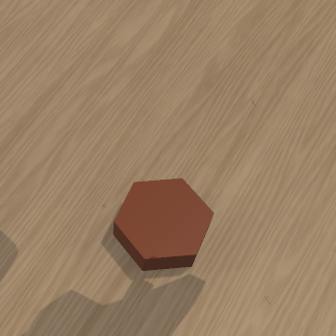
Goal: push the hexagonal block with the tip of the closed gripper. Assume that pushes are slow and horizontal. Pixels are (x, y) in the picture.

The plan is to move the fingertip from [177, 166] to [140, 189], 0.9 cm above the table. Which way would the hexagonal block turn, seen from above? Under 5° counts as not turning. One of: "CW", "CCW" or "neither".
CCW

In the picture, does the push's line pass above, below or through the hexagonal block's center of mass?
Above it

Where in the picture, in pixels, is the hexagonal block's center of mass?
[162, 224]
